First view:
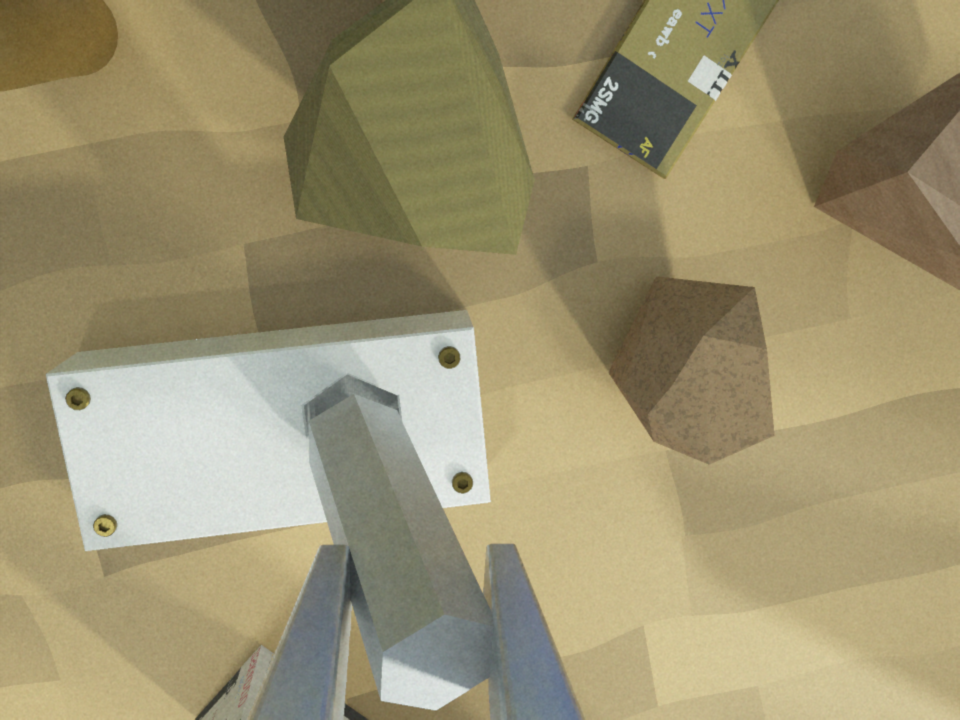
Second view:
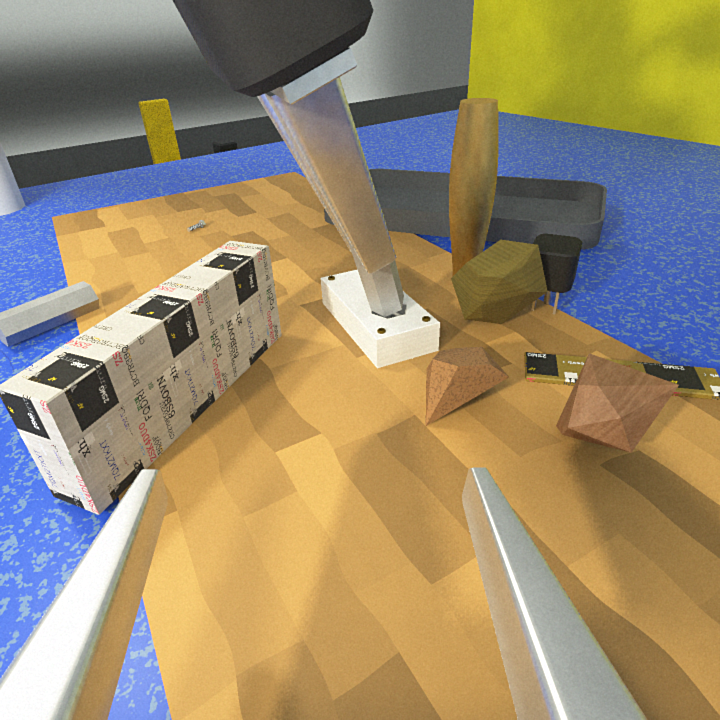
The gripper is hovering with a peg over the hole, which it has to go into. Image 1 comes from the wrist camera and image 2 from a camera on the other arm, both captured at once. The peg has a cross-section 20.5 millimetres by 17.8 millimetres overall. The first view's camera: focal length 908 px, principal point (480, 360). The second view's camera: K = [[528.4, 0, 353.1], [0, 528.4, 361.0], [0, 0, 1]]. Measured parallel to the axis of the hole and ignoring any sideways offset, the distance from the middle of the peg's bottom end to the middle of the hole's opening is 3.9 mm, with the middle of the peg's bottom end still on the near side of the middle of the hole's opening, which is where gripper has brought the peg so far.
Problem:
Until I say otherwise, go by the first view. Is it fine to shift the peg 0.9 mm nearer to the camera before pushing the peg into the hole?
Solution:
No. Tilt the peg's rear end 17 degrees to the left and 15 degrees nearer to the camera, pivoting on its tip. Turn it 7 degrees anticlockwise, as seen from its rear end. Then make that move, and guide it straight in.
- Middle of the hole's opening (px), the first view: (353, 426)
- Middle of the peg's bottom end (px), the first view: (353, 436)
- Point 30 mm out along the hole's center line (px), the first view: (345, 480)
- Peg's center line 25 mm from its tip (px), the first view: (383, 516)
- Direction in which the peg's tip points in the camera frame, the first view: [-0.33, -0.50, 0.80]
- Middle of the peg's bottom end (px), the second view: (387, 303)
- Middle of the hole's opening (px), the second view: (389, 308)
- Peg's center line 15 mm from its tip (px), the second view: (382, 285)
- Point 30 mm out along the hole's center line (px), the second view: (388, 259)
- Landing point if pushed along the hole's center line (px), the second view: (387, 309)
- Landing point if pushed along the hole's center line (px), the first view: (354, 430)
